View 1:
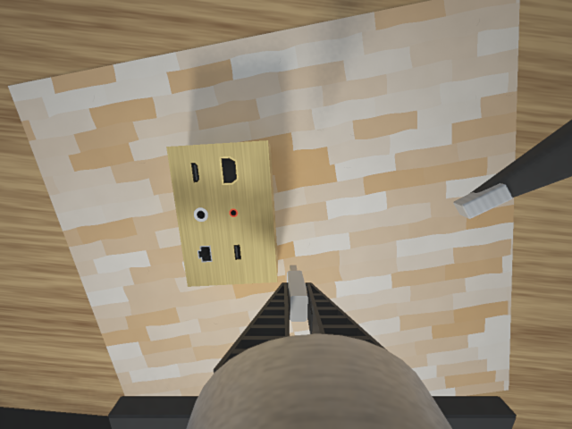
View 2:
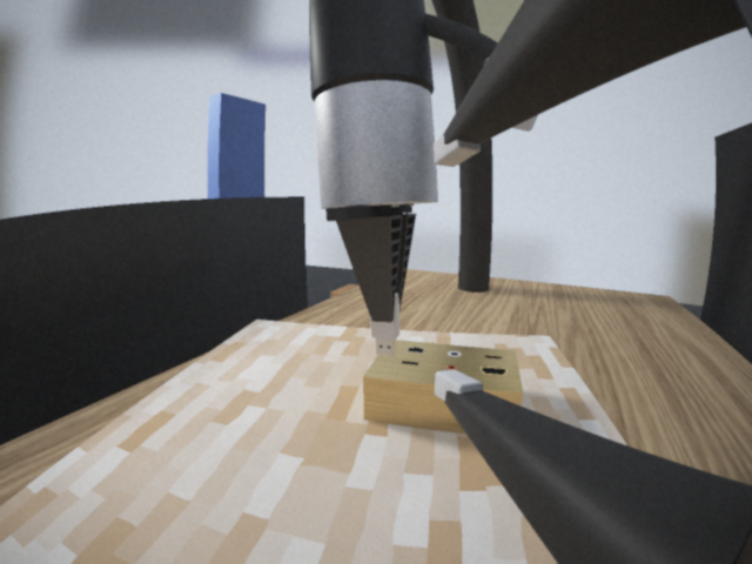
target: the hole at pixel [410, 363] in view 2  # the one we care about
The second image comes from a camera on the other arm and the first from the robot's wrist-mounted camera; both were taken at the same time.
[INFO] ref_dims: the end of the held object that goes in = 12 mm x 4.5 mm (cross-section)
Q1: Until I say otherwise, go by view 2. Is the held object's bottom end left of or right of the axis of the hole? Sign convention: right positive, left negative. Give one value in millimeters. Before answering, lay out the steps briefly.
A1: Tip at (386, 353), hole at (410, 363)
Gap along the axis ≈ 25.4 mm
Pushed straight in, it lands at (385, 388)
Its miss has a component of 23.4 px left
Scale that way ≈ 1.41 px/mm
Offset = 23.4 / 1.41 = 16.6 mm
Final answer: -16.6

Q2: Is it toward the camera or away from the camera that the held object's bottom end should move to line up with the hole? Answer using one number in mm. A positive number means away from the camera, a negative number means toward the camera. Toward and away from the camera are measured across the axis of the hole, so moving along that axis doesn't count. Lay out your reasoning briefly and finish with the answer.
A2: View 2: tip at (386, 353), hole at (410, 363)
View 1: tip at (292, 272), hole at (237, 252)
Let g be the gap along the axis, d the offset away from view 2's camera, and s the offset to the right in view 2
s ≈ -16.6 mm
In view 2 it looks 5.4 mm out along the axis: 0.9 g + 0.43 d + 0.01 s = 5.4
In view 1 it looks 40.0 mm across the axis (right is positive): -0.7 d - 0.71 s = 40.0
Solving: g = 25.4 mm, d = -40.3 mm
Final answer: 40.3
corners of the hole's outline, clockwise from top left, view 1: (233, 244), (239, 244), (241, 259), (235, 259)
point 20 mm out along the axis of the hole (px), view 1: (231, 262)
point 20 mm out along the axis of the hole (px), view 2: (411, 338)
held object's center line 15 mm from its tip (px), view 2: (385, 331)
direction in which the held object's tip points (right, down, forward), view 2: [0.04, 0.97, 0.24]
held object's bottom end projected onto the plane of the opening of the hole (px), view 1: (291, 258)

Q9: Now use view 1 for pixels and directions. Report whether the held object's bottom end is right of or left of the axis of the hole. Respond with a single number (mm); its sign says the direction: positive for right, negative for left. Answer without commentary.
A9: 43.1

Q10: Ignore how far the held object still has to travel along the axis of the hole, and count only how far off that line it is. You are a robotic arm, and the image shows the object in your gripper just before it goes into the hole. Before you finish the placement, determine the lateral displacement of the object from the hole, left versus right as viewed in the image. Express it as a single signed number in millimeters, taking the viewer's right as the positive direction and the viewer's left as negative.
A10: +43.1 mm
